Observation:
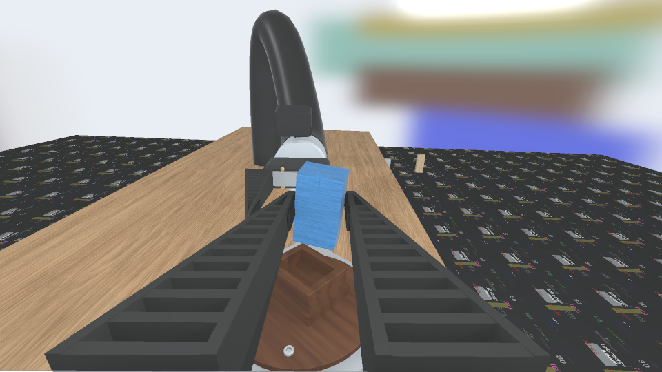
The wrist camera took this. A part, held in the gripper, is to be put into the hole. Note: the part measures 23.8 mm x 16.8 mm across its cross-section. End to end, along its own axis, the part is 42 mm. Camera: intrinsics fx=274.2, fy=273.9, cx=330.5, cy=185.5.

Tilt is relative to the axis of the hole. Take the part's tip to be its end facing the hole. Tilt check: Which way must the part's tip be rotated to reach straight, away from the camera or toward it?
The tip must be rotated 5° toward the camera.
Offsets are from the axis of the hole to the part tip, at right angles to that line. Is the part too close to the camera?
No.
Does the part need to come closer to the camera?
Yes.
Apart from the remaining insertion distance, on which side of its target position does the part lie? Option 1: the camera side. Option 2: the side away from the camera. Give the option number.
2
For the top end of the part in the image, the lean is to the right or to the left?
right
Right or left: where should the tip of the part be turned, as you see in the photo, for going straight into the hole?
right
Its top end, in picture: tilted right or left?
right
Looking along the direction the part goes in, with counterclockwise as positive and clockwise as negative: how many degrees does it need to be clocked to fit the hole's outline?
-30°
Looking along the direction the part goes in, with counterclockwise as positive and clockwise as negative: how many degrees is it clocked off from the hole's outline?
30°
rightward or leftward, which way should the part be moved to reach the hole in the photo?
leftward
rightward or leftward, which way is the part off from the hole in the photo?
rightward
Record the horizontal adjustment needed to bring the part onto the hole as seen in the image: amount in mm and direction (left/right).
6.6 mm left
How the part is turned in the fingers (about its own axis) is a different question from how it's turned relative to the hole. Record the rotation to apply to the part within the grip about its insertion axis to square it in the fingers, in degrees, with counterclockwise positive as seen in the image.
+12°
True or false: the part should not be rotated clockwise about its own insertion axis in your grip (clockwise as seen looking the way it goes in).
True
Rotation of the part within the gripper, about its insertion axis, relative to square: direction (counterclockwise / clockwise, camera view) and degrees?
clockwise, 12°
